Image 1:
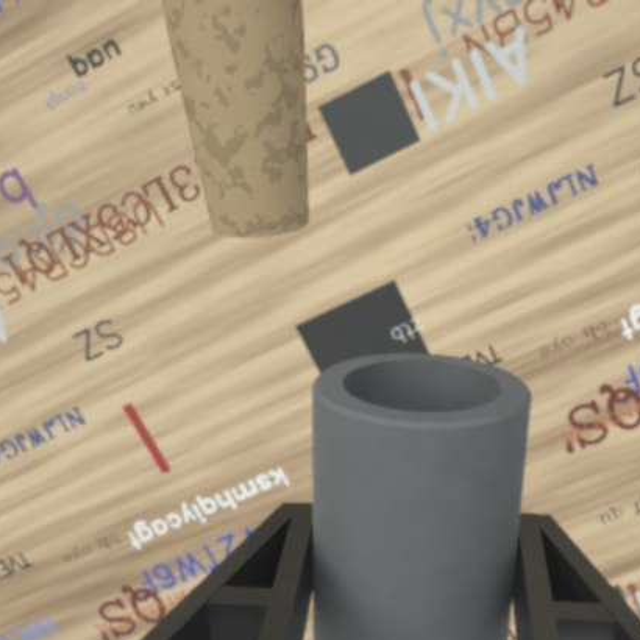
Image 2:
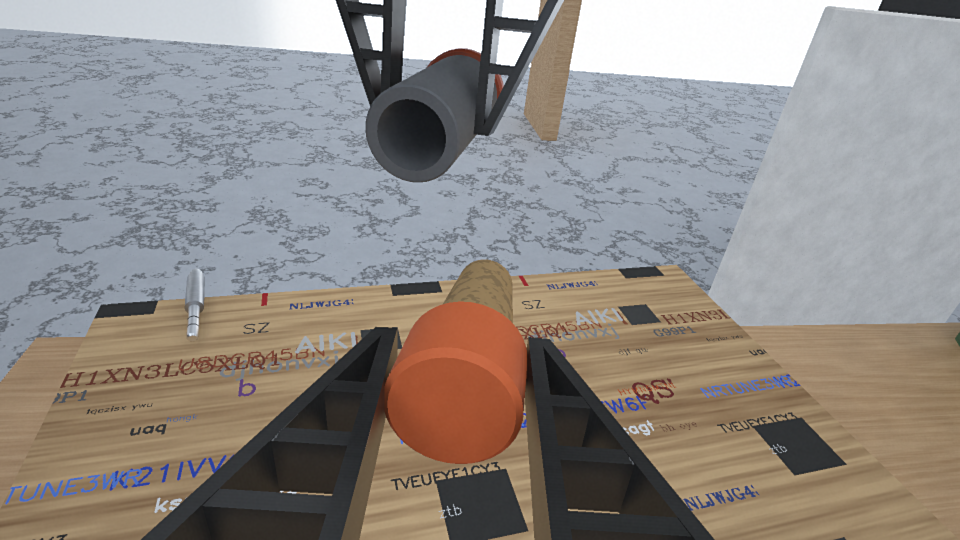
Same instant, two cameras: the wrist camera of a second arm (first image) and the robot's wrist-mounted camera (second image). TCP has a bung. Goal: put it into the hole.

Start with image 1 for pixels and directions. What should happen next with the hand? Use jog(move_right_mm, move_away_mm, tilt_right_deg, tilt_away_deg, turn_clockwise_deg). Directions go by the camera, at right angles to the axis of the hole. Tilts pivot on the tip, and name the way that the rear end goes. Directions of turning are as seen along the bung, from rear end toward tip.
jog(17.2, -29.0, 5, 5, 0)
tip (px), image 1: (260, 224)
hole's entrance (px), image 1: (422, 383)
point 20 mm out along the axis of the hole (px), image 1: (432, 166)
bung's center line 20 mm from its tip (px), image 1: (238, 44)
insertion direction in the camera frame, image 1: [-0.04, 0.93, 0.37]
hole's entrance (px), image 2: (411, 136)
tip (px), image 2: (485, 284)
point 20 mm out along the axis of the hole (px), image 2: (376, 165)
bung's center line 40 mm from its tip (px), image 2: (454, 398)
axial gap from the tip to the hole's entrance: 10 mm
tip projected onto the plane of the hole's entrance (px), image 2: (494, 262)
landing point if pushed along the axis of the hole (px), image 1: (263, 307)
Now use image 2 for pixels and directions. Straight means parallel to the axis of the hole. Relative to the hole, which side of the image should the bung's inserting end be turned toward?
Right
